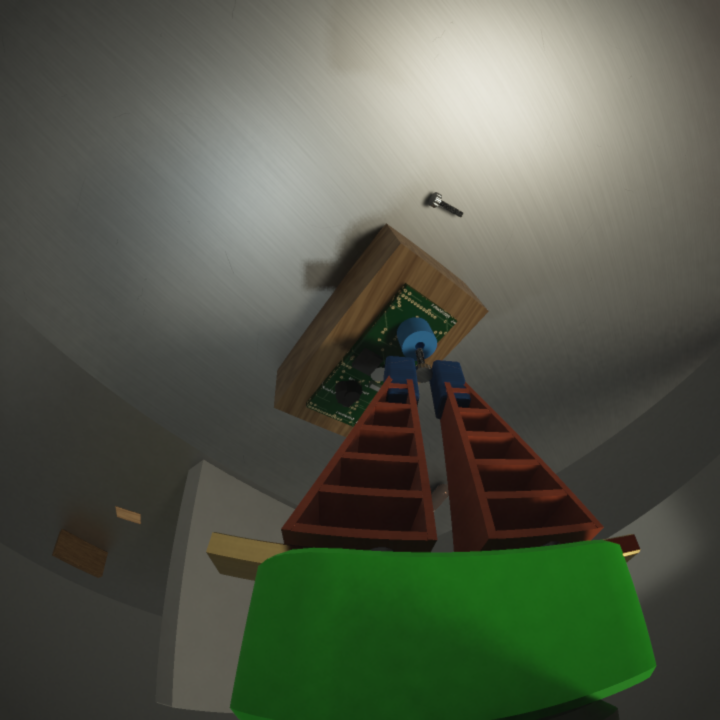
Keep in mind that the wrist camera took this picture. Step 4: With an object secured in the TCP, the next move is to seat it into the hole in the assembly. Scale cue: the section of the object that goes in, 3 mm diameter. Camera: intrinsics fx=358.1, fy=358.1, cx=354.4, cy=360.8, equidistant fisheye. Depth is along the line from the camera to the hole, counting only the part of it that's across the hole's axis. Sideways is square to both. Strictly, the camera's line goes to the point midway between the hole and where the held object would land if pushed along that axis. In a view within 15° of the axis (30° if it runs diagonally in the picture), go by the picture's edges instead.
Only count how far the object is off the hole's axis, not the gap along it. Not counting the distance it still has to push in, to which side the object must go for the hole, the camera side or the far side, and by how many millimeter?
To the camera side, 2 mm.
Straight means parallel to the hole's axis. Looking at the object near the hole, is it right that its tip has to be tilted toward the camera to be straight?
Yes
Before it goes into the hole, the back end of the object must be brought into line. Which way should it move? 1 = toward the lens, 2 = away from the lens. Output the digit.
2
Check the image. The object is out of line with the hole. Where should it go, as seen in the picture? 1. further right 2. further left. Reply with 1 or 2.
1
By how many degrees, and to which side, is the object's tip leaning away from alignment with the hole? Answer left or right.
7 degrees, right
